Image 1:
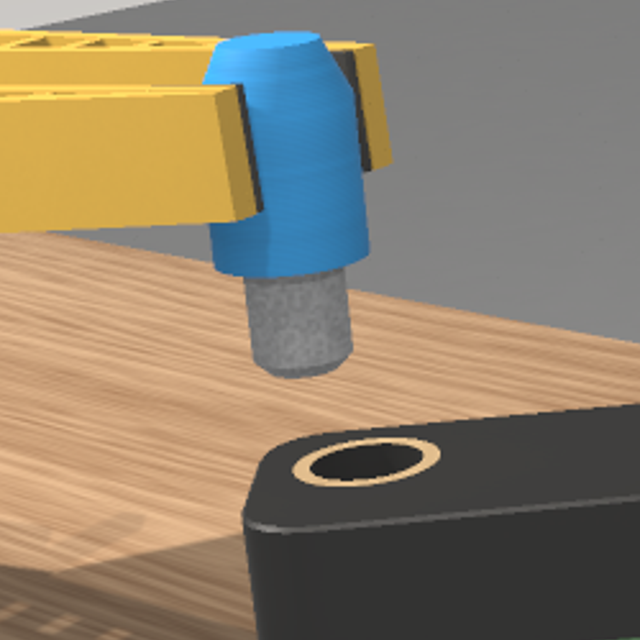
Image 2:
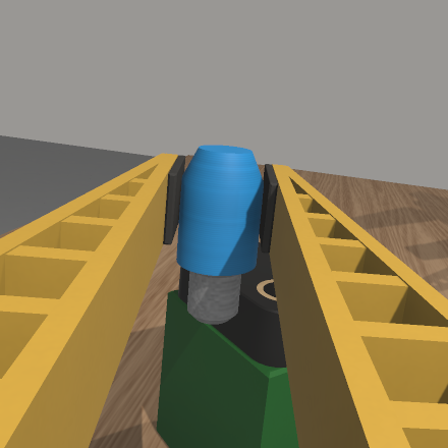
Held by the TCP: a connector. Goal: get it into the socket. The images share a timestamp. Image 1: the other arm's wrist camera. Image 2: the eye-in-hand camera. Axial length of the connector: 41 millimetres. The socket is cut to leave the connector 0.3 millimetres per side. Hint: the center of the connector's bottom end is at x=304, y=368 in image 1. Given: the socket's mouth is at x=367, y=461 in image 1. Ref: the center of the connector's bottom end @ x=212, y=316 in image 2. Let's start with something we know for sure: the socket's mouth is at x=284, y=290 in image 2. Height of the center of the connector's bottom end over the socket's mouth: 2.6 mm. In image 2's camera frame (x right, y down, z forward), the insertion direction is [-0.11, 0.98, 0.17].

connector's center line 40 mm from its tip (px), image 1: x=268, y=46
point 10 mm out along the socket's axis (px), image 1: x=356, y=377
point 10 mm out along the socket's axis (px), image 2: x=288, y=258
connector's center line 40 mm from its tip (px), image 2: x=225, y=152
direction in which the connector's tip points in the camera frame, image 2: [-0.10, 0.98, 0.18]
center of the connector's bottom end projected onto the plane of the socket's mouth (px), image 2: x=211, y=326
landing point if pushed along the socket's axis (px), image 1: x=307, y=389
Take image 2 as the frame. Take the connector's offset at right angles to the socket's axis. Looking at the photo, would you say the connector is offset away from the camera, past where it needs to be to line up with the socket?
No
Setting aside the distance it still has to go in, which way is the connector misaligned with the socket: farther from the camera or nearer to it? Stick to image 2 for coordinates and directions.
Nearer
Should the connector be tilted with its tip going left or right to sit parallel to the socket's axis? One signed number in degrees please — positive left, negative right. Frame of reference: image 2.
1.1
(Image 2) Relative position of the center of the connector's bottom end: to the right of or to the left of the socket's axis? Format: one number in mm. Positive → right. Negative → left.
-18
